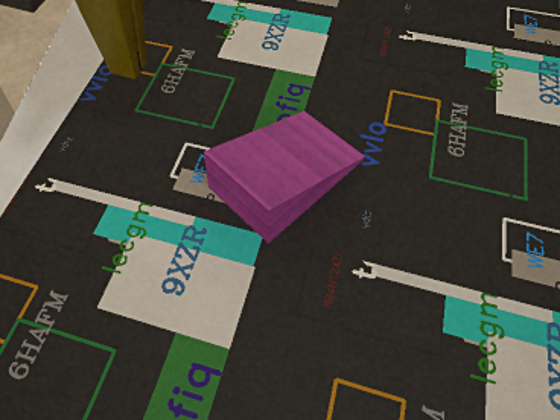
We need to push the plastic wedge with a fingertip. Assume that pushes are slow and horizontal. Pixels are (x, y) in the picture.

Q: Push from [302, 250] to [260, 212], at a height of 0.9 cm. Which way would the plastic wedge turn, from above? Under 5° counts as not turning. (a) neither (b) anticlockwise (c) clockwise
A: c
